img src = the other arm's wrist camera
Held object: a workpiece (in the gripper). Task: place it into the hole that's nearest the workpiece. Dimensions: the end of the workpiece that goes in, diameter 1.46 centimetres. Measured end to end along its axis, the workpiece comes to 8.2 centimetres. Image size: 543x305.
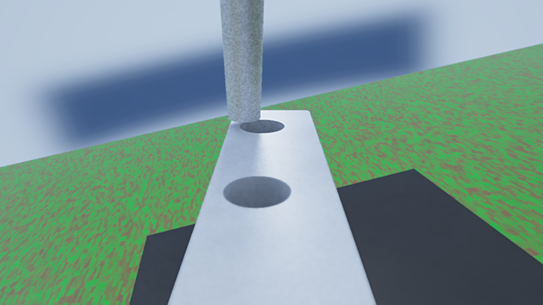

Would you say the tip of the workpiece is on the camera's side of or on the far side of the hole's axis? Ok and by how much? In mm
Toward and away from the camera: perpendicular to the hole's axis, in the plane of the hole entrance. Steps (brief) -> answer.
Tip at (244, 117), hole at (262, 126)
Gap along the axis ≈ 2.1 mm
Pushed straight in, it lands at (244, 123)
Its miss has a component of 3.0 px away from the camera
Scale that way ≈ 0.85 px/mm
Offset = 3.0 / 0.85 = 3.5 mm
Answer: Far side, 3.5 mm
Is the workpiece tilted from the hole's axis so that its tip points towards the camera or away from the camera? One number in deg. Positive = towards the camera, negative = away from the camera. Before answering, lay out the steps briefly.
If it were straight, the workpiece would be seen about 73° from end-on
It's seen about 74° from end-on
Its back end leans 74 - 73 = 1° away from the camera, so its tip points towards the camera
Answer: 1
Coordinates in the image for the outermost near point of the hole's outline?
(263, 133)
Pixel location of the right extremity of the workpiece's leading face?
(260, 117)
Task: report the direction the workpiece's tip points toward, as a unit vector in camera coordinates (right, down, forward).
[-0.01, 0.93, 0.38]
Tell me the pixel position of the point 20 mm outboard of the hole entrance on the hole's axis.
(261, 69)
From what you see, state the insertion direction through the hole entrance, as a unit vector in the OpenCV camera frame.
[0.00, 0.92, 0.39]
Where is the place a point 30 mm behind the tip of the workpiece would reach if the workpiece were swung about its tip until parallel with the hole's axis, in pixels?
(241, 30)
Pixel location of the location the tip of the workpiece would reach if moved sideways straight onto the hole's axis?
(262, 120)
